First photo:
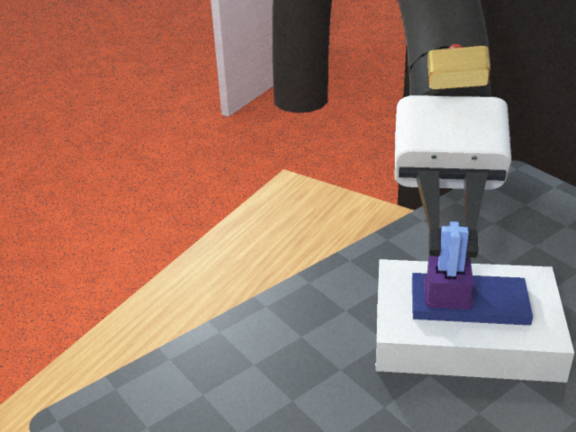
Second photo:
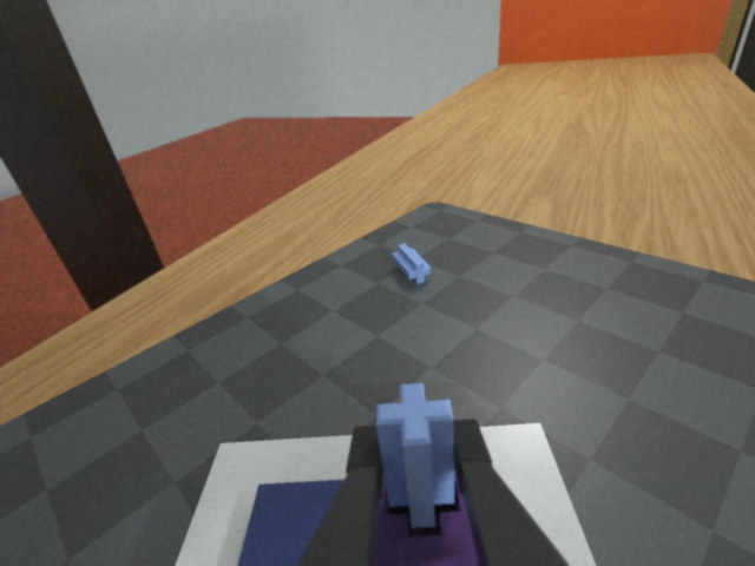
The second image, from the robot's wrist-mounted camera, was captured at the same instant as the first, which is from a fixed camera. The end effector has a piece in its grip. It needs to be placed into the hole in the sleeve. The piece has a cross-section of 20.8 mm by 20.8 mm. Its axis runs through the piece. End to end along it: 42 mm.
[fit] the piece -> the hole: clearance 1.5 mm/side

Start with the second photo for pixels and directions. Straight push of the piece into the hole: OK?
Yes. It's lined up and straight, so guide it straight in.
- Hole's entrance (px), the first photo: (450, 270)
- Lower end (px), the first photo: (450, 269)
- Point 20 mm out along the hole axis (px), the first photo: (452, 251)
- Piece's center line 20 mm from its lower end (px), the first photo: (452, 250)
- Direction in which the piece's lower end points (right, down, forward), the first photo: [0.04, 0.82, 0.57]
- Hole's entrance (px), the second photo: (421, 497)
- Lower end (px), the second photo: (420, 495)
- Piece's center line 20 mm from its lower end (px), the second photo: (417, 459)
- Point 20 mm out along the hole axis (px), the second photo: (418, 460)
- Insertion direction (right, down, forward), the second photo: [0.10, 0.84, 0.54]
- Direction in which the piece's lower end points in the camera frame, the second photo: [0.10, 0.84, 0.54]
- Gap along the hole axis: 1.0 mm
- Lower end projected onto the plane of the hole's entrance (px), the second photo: (420, 497)
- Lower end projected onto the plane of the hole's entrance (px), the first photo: (450, 270)
